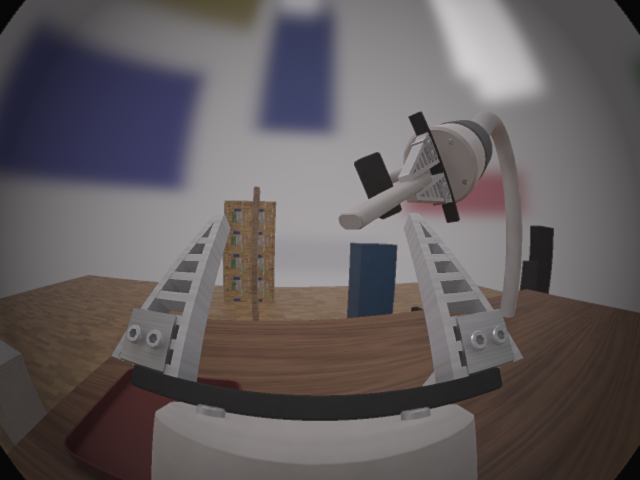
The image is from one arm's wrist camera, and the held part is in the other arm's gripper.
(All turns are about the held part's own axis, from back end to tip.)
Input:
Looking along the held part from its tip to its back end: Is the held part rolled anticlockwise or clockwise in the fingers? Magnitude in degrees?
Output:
clockwise, 8 deg
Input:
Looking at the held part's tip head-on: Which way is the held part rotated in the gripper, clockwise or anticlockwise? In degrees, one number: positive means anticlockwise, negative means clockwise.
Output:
-8
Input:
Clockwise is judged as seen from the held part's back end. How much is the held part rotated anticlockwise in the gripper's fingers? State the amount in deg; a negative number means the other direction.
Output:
8
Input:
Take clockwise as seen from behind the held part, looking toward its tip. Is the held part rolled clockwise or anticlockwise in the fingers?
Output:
anticlockwise
